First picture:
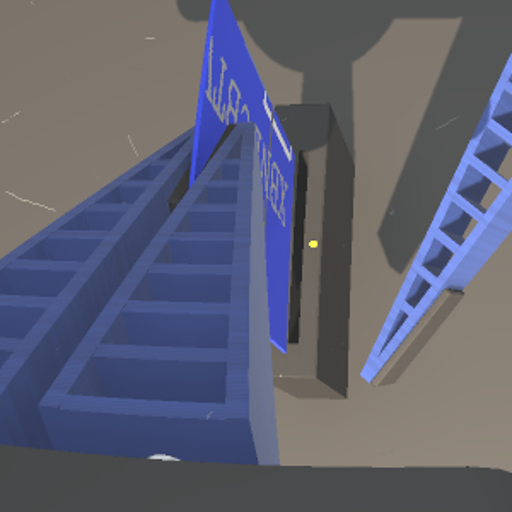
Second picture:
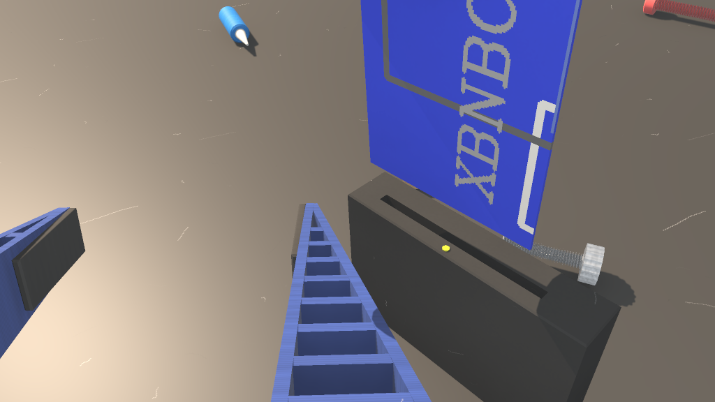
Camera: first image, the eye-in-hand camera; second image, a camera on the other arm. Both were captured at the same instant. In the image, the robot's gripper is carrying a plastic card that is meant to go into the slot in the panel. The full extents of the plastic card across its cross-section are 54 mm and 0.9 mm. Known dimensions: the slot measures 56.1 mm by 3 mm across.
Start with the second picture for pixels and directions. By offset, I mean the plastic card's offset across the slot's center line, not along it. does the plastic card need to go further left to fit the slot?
no

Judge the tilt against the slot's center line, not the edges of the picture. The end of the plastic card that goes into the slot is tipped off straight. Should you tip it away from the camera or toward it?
toward

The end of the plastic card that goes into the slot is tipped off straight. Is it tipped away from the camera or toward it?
away

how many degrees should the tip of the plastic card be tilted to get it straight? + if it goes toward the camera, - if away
+1.9°

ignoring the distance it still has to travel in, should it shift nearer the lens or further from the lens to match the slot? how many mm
nearer the lens, 2.9 mm

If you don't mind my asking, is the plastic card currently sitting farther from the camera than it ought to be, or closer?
farther

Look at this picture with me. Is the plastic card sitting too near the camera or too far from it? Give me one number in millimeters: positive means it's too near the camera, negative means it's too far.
-2.9 mm
